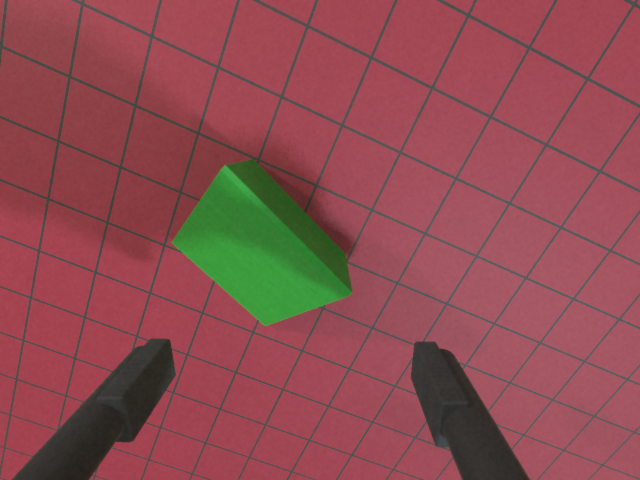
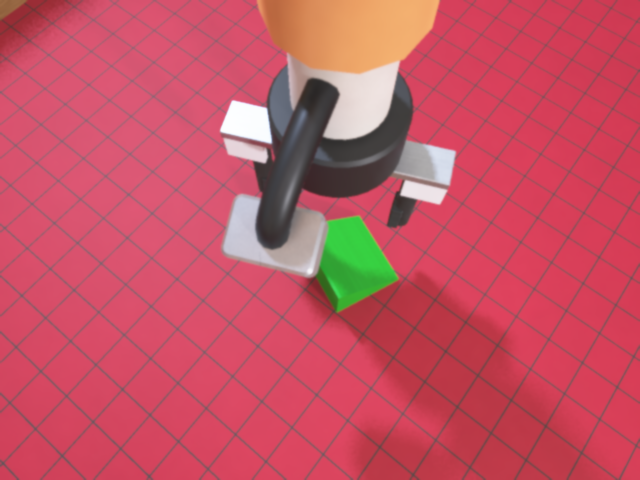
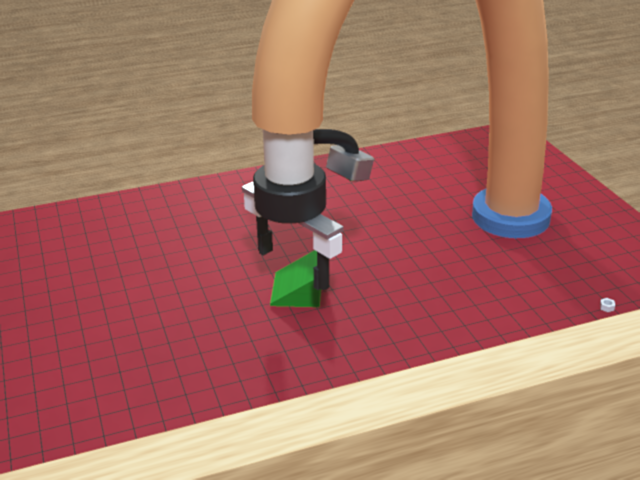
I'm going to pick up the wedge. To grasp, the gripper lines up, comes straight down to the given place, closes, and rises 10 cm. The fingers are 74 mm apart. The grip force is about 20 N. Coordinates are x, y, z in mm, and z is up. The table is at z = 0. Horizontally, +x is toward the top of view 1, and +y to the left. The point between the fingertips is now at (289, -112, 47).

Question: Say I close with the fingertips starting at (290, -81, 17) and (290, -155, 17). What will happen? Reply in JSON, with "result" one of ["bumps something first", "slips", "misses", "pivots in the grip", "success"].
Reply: {"result": "slips"}
